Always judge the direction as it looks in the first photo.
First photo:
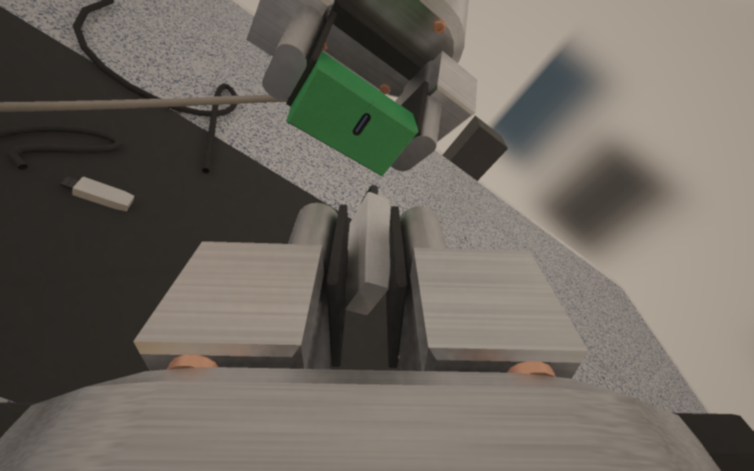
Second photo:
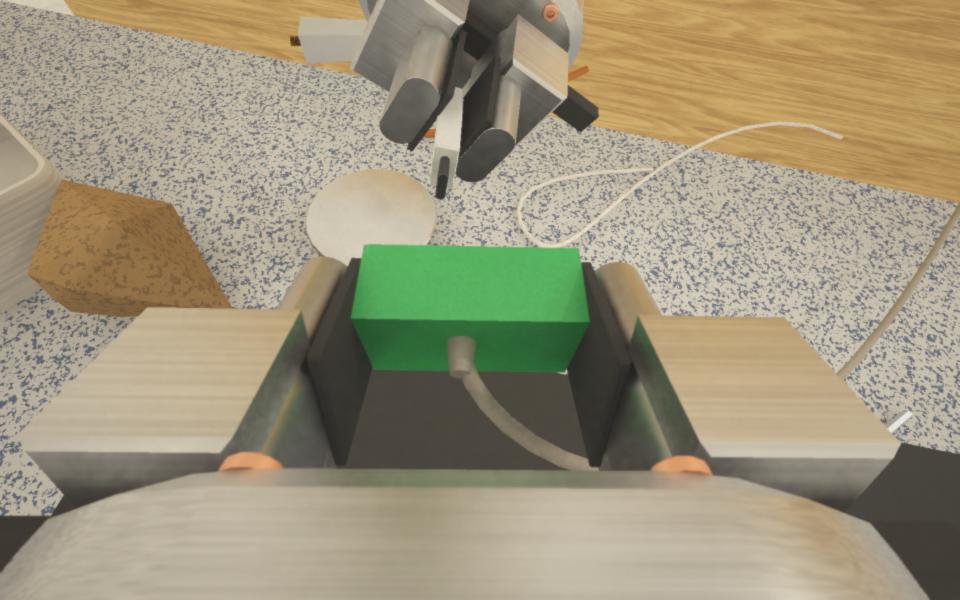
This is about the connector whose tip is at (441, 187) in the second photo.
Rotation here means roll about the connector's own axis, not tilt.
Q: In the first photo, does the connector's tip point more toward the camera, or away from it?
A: away
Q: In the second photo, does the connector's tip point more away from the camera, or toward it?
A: toward
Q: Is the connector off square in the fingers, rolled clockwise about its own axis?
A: yes
